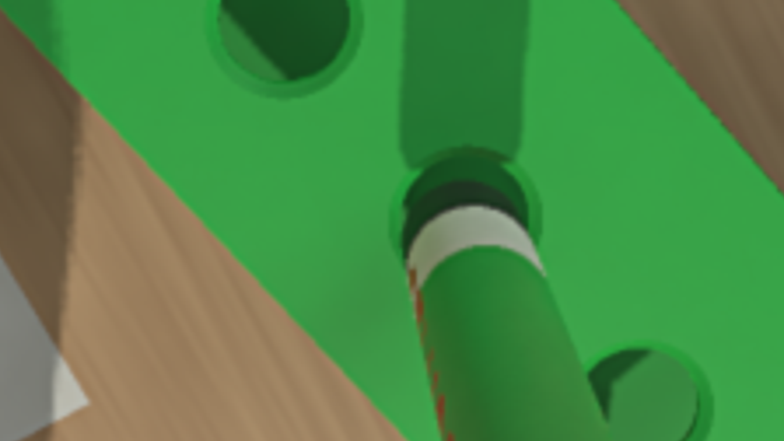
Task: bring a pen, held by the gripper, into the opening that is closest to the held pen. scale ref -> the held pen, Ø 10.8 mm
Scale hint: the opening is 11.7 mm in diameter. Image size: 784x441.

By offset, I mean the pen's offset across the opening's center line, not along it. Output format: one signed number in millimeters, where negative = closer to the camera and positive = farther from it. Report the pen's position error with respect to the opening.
-0.6
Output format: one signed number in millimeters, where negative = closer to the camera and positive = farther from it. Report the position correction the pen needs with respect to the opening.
0.6
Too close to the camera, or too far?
Too close.
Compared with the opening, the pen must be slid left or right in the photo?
Right
